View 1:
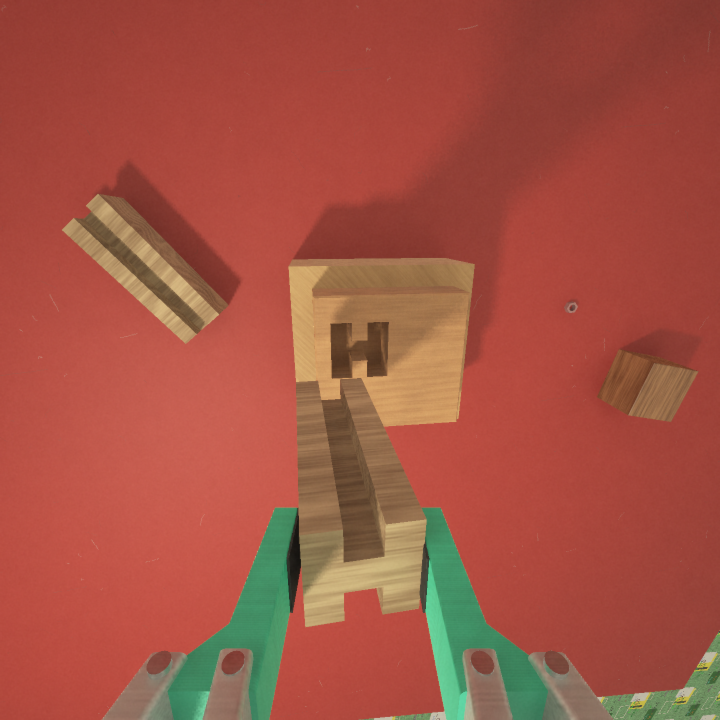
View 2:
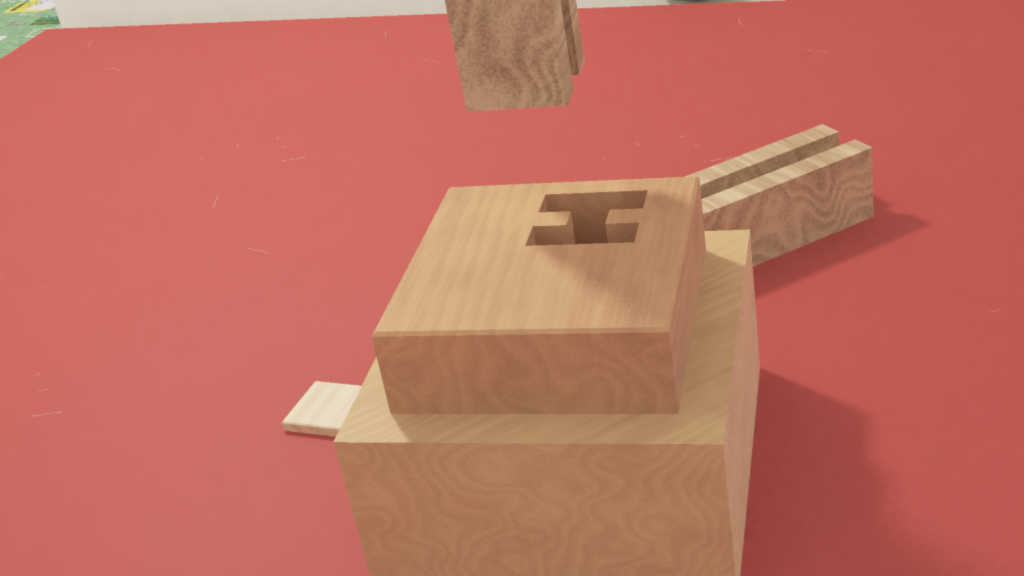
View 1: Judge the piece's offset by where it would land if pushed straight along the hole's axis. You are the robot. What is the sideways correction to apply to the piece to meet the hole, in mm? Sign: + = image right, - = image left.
+27 mm

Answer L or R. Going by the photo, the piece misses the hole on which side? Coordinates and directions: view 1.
L

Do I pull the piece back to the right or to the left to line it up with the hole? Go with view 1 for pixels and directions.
right

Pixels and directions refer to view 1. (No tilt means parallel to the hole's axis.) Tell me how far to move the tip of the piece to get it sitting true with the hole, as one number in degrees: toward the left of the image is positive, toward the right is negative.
-2°

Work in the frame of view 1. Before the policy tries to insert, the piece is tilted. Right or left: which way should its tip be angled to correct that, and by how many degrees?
Right, 2 degrees

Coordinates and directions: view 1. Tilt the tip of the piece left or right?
Right

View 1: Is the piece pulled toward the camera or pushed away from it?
pushed

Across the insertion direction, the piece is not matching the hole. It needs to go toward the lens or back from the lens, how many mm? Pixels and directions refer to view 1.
Toward the lens, 15 mm.
